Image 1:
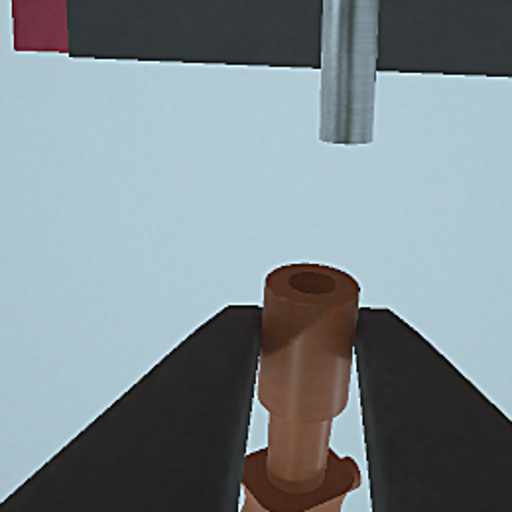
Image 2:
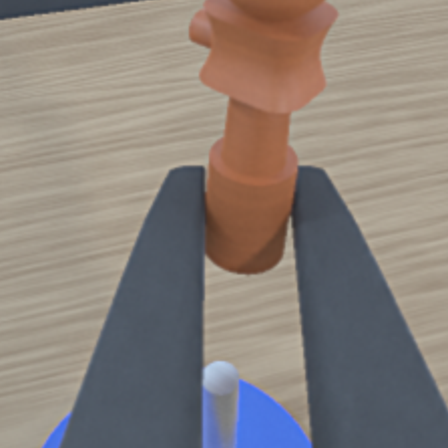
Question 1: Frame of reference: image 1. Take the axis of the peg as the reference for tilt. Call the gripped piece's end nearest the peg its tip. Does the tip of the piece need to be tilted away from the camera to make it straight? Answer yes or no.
yes
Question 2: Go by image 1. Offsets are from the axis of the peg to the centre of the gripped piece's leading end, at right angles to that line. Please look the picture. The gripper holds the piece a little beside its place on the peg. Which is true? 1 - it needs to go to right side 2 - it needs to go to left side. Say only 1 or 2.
1
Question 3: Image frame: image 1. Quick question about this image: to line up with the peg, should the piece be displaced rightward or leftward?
It should be displaced rightward.
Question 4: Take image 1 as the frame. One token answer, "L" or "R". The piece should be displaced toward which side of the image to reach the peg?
R
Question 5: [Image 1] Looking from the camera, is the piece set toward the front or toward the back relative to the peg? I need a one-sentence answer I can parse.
It is set toward the back.
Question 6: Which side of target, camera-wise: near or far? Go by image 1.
Far.
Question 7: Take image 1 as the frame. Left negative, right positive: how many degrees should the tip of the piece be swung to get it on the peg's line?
-3°
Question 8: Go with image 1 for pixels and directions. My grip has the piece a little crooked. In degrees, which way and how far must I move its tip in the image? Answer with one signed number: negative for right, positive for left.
3°
